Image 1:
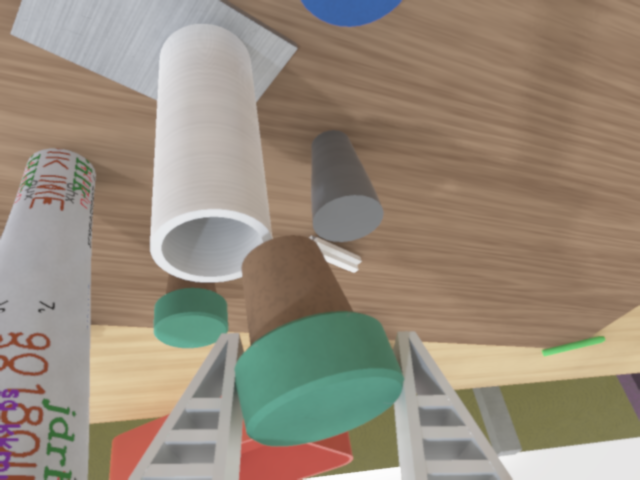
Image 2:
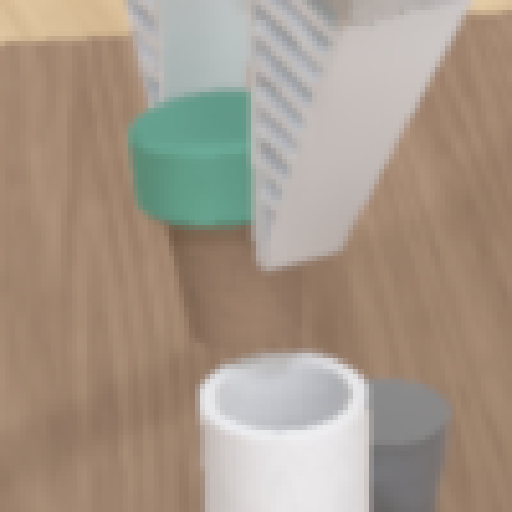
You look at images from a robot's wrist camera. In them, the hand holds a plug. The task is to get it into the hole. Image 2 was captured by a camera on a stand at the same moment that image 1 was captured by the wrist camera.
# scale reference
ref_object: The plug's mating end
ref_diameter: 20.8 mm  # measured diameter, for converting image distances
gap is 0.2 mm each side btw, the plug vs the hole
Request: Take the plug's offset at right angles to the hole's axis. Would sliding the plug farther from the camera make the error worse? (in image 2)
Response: Yes

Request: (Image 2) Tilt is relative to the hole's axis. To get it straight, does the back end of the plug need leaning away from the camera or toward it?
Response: Toward the camera

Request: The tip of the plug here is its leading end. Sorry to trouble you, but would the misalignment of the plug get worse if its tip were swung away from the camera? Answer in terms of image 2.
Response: No

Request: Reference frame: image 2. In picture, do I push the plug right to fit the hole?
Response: Yes

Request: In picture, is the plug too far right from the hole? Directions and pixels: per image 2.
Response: No

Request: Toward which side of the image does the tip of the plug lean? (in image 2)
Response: Right

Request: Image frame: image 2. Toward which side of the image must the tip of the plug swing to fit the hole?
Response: Left

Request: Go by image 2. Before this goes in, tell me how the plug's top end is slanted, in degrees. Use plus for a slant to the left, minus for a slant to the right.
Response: +4°
